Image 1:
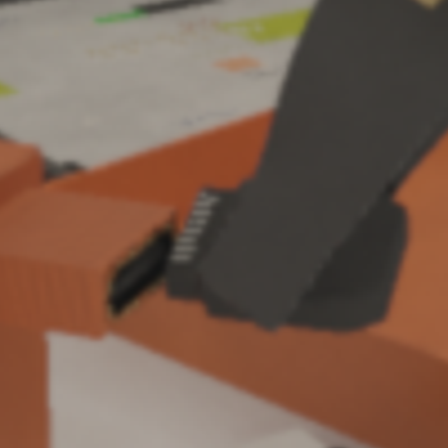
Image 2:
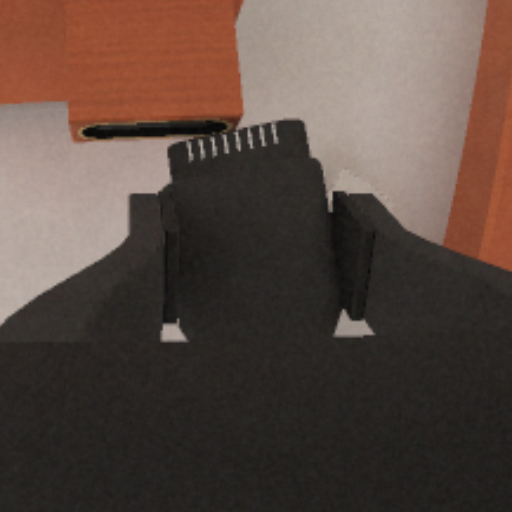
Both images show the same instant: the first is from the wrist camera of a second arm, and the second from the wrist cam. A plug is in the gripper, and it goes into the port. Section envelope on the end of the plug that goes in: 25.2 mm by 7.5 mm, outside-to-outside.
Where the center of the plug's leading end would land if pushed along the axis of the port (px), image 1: [177, 239]
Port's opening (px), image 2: [155, 129]
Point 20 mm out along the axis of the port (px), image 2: [161, 241]
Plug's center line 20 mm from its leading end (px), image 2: [251, 246]
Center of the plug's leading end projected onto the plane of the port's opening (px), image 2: [234, 126]
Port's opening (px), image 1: [142, 271]
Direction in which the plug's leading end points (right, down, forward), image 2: [-0.12, -0.98, 0.17]
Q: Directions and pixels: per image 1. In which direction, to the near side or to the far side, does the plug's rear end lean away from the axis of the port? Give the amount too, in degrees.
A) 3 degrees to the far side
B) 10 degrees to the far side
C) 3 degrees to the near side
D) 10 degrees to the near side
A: A
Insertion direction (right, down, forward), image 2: [-0.05, -0.99, 0.15]
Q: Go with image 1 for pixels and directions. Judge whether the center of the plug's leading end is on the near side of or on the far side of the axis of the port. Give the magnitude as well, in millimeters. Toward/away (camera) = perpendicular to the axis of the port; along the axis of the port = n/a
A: 12.6 mm to the far side
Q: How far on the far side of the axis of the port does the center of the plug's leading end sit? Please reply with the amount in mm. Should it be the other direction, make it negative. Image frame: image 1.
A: 12.6
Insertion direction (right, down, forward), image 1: [-0.92, -0.03, 0.39]
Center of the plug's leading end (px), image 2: [235, 135]
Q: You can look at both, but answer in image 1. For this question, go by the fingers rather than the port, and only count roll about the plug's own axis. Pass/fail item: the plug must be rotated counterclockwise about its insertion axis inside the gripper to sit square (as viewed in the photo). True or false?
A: False
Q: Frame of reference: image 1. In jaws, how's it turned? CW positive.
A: -22°
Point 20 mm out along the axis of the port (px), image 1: [251, 288]
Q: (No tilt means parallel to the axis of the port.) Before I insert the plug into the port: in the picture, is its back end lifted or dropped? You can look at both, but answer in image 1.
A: Lifted
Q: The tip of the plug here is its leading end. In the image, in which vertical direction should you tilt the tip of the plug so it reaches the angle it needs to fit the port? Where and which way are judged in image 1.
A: Up
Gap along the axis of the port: 1.8 mm
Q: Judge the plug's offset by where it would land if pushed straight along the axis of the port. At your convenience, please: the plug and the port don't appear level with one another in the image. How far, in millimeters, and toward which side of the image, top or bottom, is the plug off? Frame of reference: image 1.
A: Toward the top, 6.1 mm
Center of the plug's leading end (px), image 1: [186, 241]
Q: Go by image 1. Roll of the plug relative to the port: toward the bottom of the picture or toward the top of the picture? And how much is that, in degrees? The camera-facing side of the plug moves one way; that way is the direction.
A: 22 degrees down
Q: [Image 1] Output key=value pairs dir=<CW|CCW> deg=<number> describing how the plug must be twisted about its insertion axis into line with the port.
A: dir=CW deg=22
